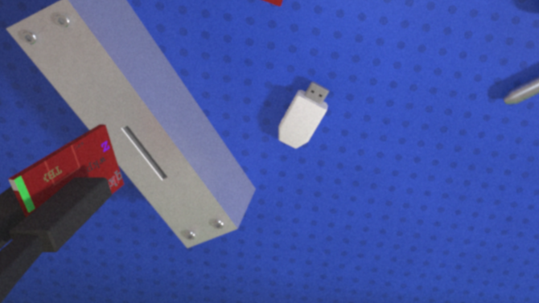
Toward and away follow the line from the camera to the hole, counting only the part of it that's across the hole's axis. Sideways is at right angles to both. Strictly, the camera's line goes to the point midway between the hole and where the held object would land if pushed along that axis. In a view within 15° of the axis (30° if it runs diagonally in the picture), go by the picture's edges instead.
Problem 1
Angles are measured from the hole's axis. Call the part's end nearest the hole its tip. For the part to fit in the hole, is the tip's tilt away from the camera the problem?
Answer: No
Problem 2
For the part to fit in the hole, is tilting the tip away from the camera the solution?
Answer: Yes
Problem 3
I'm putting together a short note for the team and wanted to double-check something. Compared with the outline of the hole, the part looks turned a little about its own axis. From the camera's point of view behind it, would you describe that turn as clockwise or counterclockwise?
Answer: Clockwise
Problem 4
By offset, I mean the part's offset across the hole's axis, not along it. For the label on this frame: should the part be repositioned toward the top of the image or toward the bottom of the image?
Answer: Bottom
